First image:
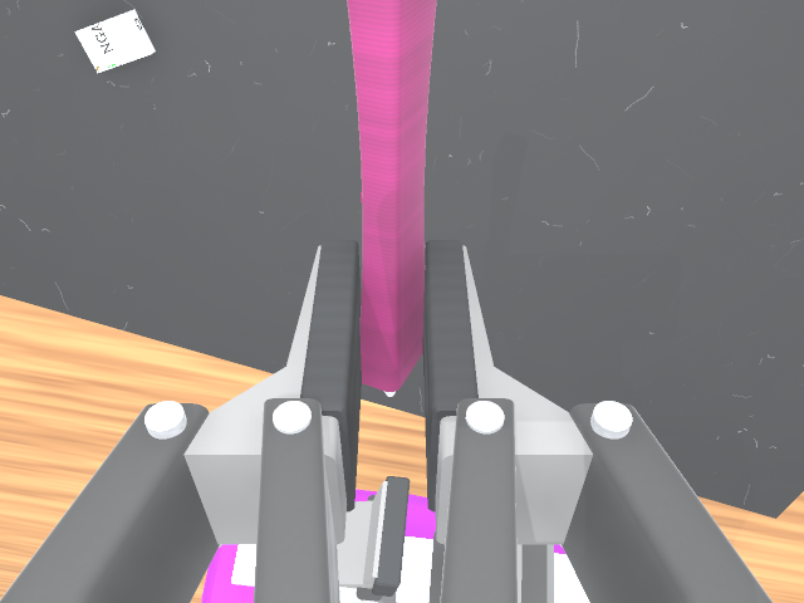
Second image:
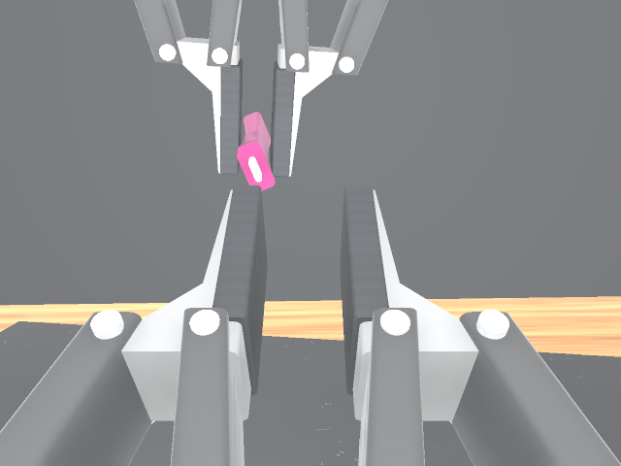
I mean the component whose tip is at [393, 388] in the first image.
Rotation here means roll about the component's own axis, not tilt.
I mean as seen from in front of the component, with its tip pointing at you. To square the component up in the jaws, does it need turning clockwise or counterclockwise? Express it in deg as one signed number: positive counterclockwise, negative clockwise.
-25
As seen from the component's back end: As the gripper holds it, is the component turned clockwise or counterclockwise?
Clockwise
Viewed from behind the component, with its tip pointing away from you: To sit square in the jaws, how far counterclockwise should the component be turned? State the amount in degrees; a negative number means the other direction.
25
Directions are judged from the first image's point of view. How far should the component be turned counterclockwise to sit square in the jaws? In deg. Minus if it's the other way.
25
